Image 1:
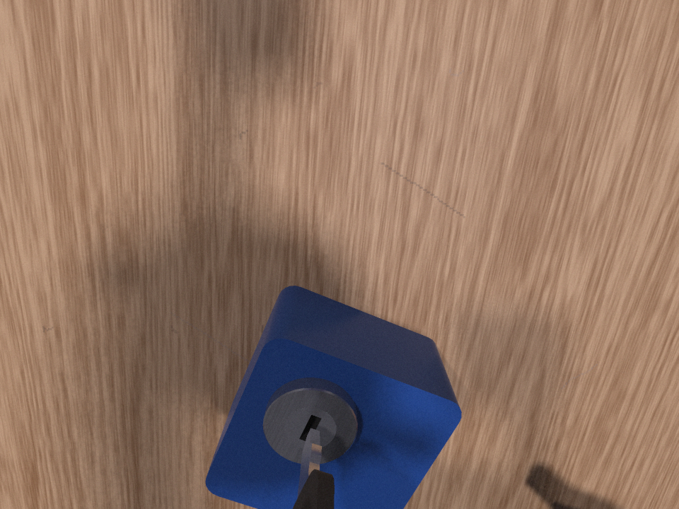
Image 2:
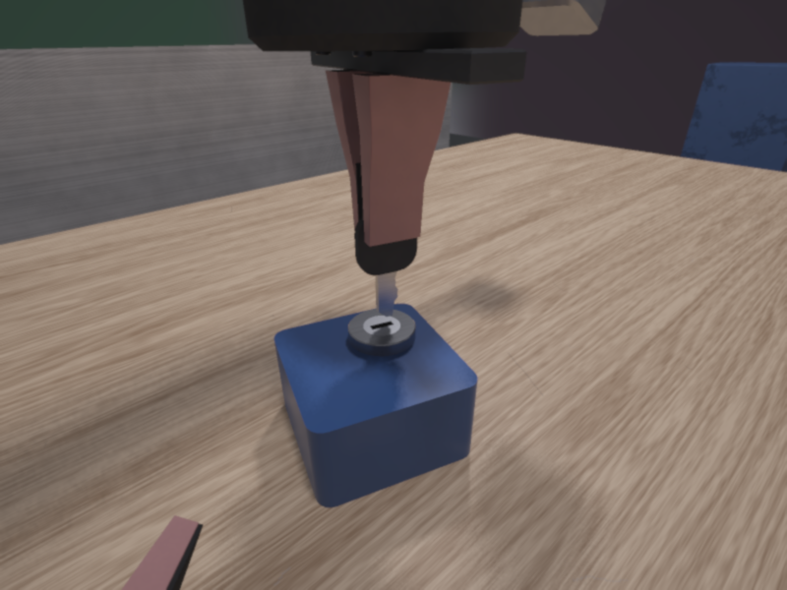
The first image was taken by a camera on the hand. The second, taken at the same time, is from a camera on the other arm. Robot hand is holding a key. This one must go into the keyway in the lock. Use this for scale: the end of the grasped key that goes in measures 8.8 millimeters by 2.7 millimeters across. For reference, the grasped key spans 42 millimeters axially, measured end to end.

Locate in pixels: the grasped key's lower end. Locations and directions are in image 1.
(313, 433)
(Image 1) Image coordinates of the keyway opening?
(310, 428)
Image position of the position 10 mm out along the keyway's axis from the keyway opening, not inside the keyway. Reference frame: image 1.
(307, 455)
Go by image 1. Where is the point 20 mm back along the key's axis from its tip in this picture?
(308, 496)
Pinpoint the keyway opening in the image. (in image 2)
(381, 325)
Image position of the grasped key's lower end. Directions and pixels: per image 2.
(387, 314)
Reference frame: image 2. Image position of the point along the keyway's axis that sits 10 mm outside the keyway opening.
(381, 303)
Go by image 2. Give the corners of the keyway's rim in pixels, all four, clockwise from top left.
(369, 326), (390, 320), (394, 324), (372, 330)
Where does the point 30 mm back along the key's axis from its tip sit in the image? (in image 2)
(386, 244)
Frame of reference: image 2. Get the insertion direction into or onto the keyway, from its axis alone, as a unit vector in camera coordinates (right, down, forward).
[0.02, 0.87, 0.49]
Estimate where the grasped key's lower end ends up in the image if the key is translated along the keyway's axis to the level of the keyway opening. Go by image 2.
(388, 324)
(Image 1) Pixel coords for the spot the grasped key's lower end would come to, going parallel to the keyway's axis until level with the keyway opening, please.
(314, 421)
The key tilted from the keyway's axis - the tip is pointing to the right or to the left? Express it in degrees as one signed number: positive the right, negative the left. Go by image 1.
0
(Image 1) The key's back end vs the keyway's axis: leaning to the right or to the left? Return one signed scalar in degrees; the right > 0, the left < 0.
0
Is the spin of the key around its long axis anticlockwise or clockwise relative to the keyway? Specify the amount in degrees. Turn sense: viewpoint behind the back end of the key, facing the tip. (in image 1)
Anticlockwise, 1 deg
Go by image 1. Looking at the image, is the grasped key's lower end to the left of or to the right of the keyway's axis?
Right
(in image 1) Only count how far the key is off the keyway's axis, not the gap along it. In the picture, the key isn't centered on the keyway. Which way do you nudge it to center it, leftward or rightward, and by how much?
Leftward, 1.0 mm
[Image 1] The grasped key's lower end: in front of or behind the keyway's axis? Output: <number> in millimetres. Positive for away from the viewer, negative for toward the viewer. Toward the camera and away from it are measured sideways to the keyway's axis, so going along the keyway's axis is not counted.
-2.5
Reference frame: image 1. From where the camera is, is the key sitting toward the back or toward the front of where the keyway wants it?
front
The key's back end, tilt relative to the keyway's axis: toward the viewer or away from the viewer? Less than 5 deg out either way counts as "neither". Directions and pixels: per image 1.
neither
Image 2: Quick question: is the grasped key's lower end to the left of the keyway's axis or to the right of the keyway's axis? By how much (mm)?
Right, 2.5 mm
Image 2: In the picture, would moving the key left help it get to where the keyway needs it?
Yes
